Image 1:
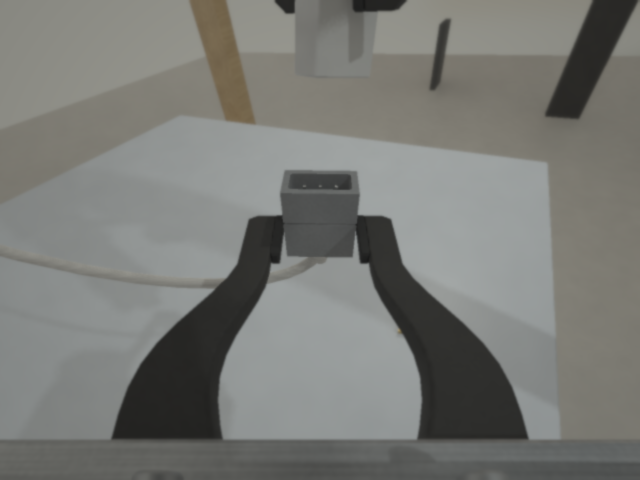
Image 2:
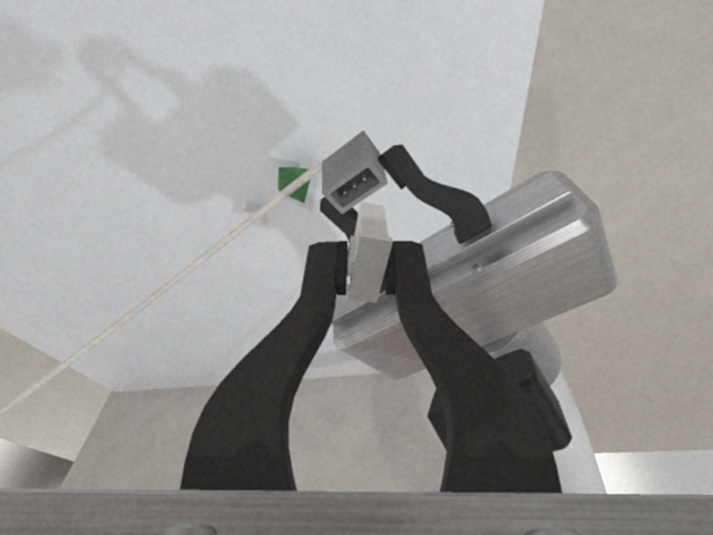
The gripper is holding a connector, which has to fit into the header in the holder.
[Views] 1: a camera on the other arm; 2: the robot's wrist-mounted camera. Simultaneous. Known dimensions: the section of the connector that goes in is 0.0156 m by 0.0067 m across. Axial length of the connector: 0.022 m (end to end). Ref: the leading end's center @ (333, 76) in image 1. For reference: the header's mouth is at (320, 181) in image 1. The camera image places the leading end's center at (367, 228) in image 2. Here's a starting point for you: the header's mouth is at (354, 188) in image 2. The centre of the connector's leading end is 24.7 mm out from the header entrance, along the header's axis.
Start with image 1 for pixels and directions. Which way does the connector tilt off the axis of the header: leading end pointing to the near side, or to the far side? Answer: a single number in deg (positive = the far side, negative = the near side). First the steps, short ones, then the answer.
If it were straight, the connector would be seen about 75° from end-on
It's seen about 87° from end-on
Its rear end leans 87 - 75 = 12° to the far side, so its leading end points to the near side
So: -12

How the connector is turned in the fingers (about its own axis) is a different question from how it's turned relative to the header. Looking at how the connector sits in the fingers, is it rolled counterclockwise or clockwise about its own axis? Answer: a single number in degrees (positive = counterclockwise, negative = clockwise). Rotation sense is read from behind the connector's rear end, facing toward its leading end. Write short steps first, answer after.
Across its leading end, its midline runs from (304, 76) to (359, 77)
Square in the fingers, that would run from (310, 77) to (353, 76)
So it's rolled about 11° clockwise
So: -11

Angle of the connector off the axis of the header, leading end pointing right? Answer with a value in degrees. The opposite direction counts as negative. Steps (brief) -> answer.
Leading end at (333, 76)
10 mm back along its center line: (338, 15)
If it were straight, that would be at (335, 15)
The difference has a component of 2.7 px right
At about 5.48 px/mm, that's 2.7 / 5.48 = 0.5 mm
Its rear end leans asin(0.5 / 10) = 3° that way, so its leading end points left
So: -3

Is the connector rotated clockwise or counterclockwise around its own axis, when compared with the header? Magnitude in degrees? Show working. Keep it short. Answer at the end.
Across its leading end, its midline runs from (304, 76) to (359, 77)
Matched to the header, that would run from (295, 74) to (371, 79)
So it's rolled about 44° counterclockwise
So: counterclockwise, 44 degrees

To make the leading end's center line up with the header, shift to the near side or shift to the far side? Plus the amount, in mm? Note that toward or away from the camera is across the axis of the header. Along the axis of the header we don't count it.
near side, 0.3 mm

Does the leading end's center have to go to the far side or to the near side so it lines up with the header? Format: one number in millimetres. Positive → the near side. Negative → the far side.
0.3
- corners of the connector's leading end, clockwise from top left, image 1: (293, 75), (347, 75), (370, 78), (316, 78)
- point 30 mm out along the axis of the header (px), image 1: (320, 46)
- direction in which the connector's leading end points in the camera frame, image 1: [-0.06, 0.85, 0.53]
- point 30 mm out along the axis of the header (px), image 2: (362, 246)
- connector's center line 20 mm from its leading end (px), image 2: (368, 267)
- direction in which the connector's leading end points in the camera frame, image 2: [0.02, -0.55, 0.84]
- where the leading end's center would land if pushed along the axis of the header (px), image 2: (360, 183)
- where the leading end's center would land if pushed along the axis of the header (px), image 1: (330, 180)

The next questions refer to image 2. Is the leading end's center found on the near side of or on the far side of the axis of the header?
near side

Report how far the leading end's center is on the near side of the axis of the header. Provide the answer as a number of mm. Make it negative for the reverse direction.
1.6
